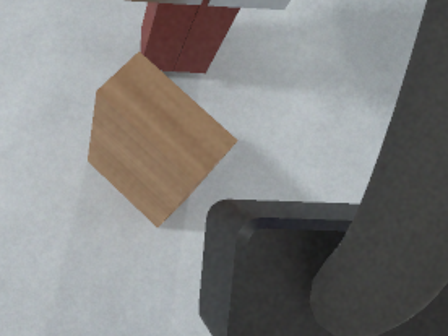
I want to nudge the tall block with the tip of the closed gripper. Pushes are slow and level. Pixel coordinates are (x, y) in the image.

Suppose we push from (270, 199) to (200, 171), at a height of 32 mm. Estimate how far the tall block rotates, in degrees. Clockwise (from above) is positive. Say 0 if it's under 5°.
0
